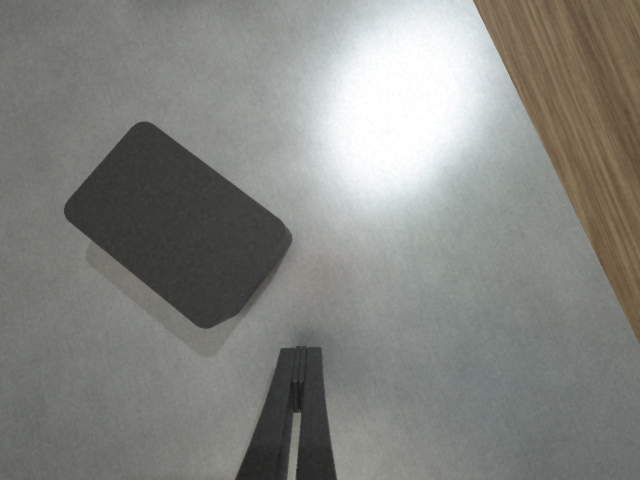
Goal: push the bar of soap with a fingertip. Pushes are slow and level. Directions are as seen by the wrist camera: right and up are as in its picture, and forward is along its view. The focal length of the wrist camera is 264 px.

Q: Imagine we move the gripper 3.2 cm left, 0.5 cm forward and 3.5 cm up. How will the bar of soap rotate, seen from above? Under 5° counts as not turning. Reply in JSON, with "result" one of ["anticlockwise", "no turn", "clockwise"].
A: {"result": "no turn"}

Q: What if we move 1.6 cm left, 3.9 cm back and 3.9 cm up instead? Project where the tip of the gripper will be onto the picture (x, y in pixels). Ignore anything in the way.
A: (232, 281)

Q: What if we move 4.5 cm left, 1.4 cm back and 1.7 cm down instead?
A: (176, 423)

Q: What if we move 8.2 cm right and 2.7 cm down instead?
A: (496, 424)
